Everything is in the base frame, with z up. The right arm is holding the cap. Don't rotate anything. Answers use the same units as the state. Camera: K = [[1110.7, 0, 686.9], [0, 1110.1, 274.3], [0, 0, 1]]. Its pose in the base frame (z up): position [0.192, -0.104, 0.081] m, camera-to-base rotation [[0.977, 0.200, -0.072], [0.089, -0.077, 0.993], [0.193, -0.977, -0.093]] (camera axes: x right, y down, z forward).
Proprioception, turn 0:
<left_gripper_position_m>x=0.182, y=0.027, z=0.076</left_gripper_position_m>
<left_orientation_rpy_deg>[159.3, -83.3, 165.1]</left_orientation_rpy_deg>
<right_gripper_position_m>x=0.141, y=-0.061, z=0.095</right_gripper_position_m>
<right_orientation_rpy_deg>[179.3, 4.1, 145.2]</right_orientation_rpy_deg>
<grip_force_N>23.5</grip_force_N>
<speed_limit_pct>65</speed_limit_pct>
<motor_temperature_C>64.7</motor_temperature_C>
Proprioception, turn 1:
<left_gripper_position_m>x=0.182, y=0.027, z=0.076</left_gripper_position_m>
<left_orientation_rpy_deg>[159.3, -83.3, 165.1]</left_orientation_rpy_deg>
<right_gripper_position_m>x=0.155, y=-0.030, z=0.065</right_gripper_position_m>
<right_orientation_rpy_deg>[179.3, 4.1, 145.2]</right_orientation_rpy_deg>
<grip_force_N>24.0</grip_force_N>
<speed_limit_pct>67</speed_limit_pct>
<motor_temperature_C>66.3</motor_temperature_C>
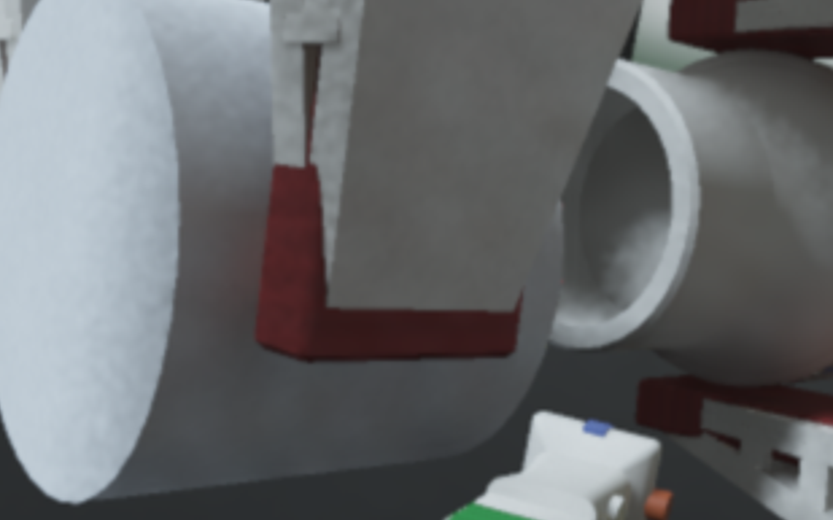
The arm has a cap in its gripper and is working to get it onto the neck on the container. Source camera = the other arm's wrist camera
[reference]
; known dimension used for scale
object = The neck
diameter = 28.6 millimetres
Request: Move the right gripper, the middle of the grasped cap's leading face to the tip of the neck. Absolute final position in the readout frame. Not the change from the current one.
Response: x=0.163, y=-0.011, z=0.070
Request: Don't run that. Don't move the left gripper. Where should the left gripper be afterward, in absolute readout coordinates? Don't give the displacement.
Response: x=0.182, y=0.027, z=0.076
